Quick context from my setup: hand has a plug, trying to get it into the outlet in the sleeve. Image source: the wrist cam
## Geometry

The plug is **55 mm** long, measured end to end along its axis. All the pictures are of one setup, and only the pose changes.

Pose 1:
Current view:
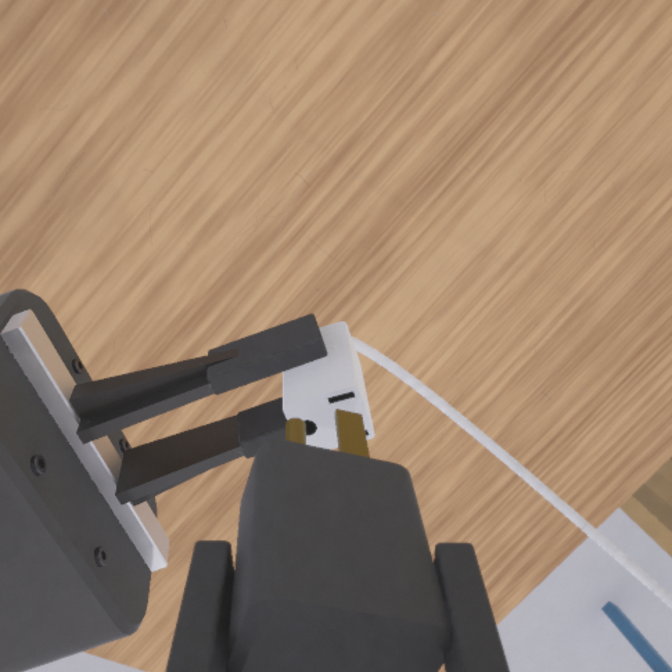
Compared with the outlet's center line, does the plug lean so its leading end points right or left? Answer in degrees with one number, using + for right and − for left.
-0.1
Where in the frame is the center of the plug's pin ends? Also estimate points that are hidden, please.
[319, 429]

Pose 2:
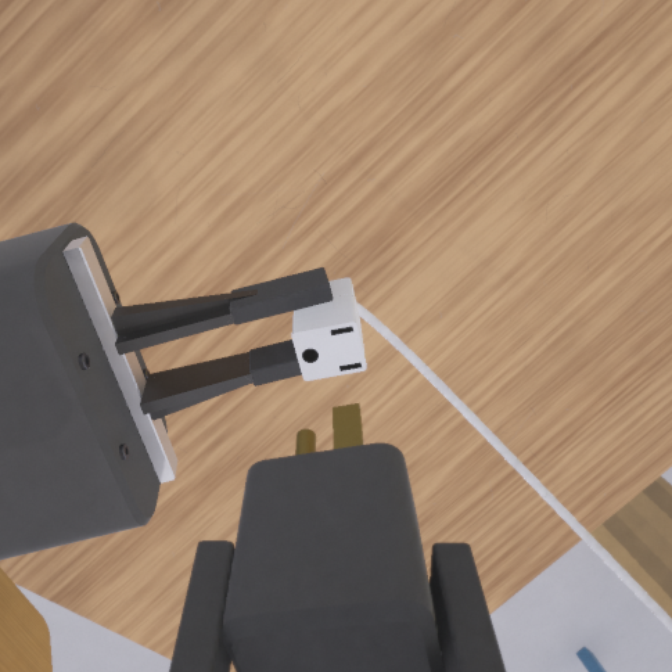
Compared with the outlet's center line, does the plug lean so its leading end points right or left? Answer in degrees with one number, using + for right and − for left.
+0.6
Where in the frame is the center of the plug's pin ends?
[330, 431]

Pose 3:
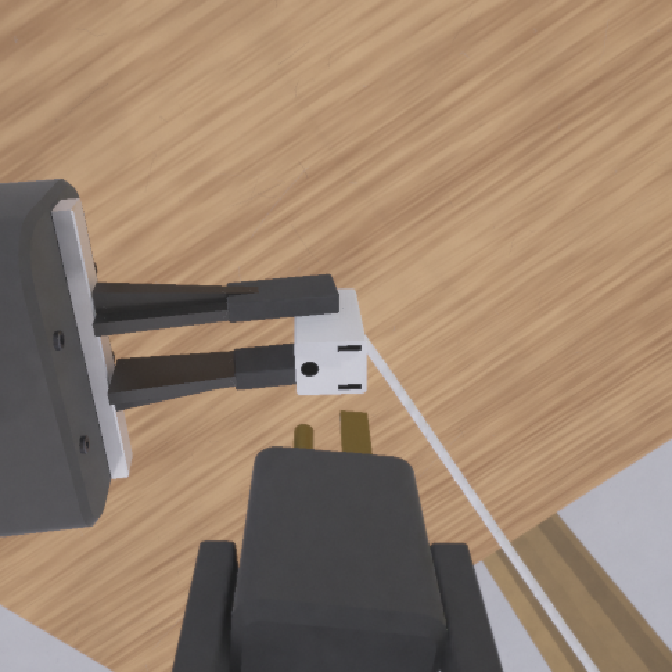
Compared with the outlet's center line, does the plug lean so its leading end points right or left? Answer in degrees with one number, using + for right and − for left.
+2.0
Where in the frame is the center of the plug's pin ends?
[328, 432]

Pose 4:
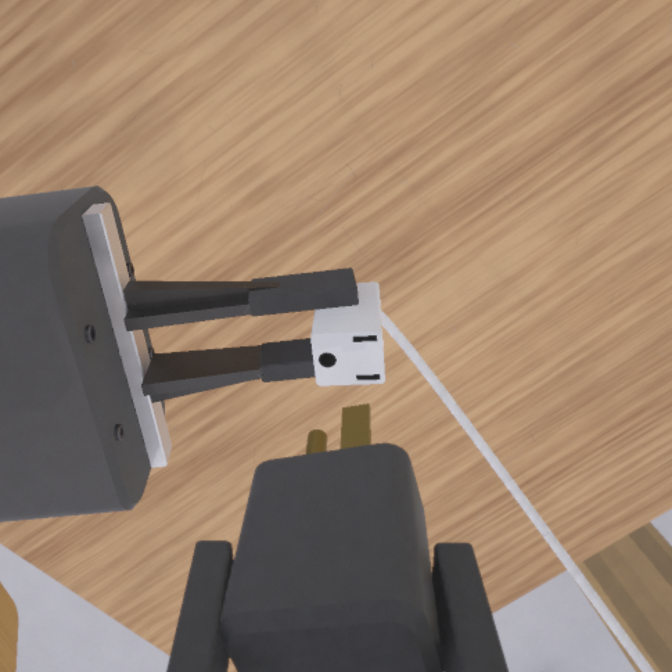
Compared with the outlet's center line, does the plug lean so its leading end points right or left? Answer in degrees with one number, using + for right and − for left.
0.0
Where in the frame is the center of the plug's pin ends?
[341, 432]

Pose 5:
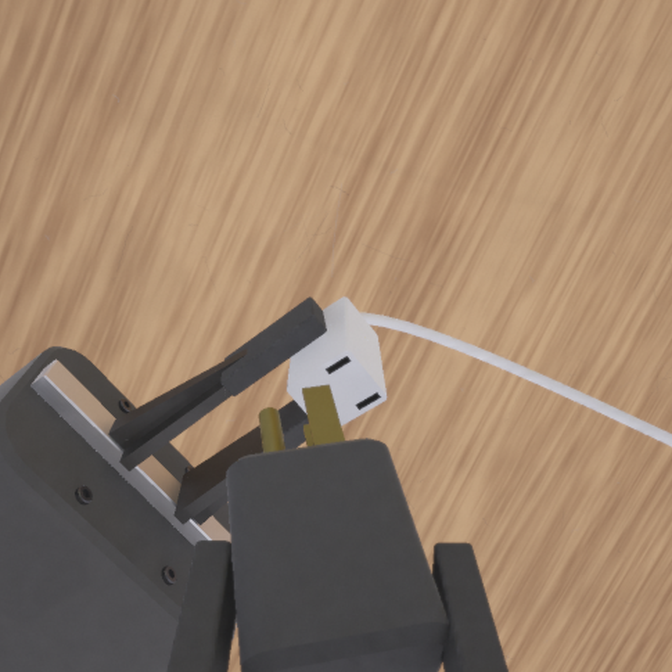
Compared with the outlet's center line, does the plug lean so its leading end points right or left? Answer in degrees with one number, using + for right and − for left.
-12.7
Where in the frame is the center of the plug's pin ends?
[293, 409]
